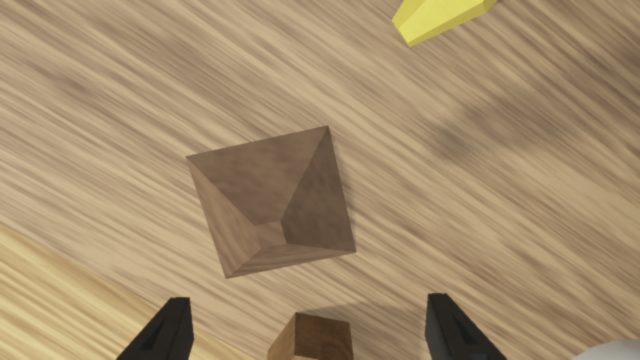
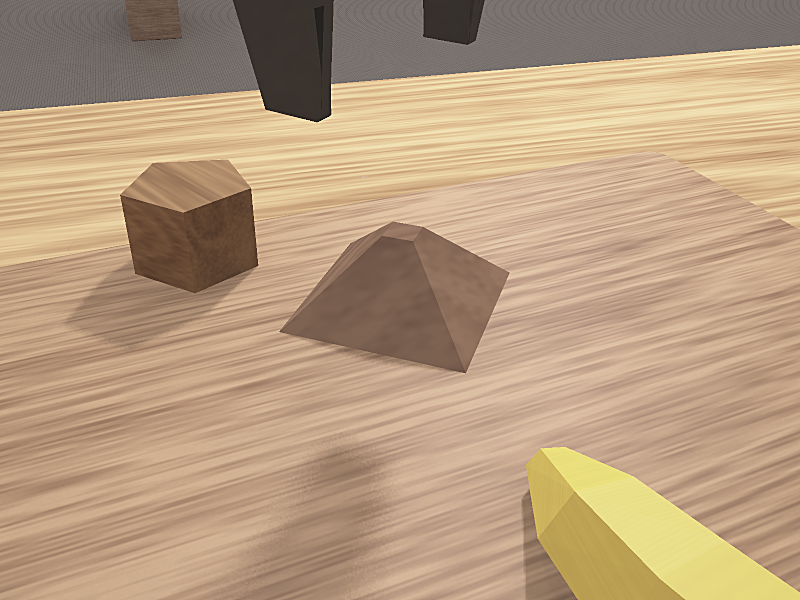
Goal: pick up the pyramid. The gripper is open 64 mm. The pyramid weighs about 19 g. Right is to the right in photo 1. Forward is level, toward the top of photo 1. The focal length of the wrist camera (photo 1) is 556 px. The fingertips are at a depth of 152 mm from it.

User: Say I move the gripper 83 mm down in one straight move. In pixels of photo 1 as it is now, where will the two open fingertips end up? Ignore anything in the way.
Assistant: (231, 195) and (386, 193)

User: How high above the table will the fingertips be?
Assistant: -7 mm

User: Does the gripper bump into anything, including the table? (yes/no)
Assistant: yes

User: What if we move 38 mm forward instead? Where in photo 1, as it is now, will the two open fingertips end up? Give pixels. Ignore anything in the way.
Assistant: (179, 190) and (436, 187)

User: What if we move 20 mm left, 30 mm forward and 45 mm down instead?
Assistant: (150, 158) and (345, 156)

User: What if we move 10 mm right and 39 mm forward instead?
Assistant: (219, 187) and (477, 183)

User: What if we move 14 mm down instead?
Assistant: (201, 290) and (416, 287)
